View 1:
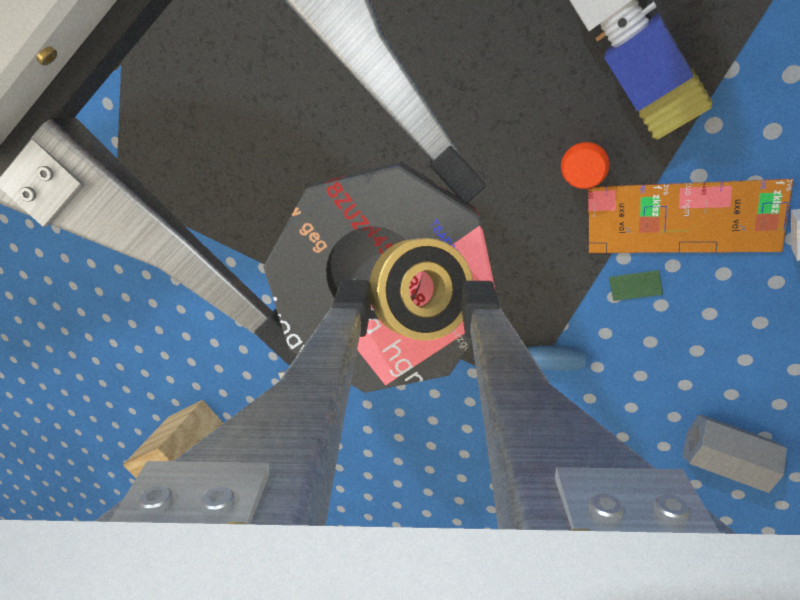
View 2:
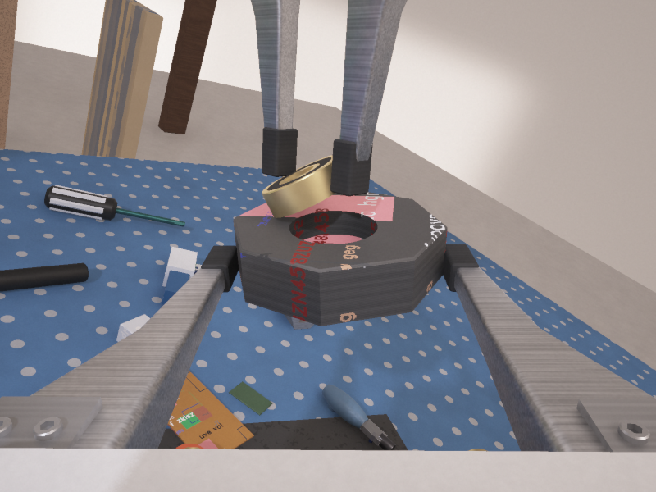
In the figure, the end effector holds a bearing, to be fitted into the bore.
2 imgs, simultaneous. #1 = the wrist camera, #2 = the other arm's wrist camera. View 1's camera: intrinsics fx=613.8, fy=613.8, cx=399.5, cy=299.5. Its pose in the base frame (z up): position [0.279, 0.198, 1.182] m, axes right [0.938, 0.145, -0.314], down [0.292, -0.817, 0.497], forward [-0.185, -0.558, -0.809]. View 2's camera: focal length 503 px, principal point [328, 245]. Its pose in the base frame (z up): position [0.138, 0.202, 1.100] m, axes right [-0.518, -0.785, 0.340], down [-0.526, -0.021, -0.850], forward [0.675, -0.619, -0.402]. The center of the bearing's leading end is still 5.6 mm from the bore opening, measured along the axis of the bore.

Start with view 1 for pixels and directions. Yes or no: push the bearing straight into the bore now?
No. Swing the bearing's rear end 18 degrees left and 18 degrees farther from the camera, pivoting on its leading end. Shift the bearing 12 mm left. Then guide it straight in.
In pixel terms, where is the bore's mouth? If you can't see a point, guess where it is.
[373, 274]
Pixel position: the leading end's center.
[416, 288]
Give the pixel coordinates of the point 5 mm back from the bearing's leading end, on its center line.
[422, 289]
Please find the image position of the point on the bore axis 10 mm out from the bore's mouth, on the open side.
[369, 283]
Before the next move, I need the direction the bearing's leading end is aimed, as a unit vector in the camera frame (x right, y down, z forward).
[-0.32, -0.06, 0.95]
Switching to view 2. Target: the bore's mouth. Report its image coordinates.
[333, 226]
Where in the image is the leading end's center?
[311, 197]
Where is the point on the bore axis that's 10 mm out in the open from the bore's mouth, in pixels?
[332, 193]
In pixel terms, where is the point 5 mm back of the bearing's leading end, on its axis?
[303, 183]
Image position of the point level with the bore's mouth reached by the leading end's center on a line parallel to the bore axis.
[311, 214]
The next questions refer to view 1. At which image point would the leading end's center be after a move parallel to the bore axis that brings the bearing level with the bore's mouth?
[416, 282]
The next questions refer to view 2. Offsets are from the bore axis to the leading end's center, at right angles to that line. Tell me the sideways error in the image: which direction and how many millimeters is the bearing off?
Left, 6 mm
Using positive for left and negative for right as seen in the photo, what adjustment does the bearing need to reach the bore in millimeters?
-6 mm
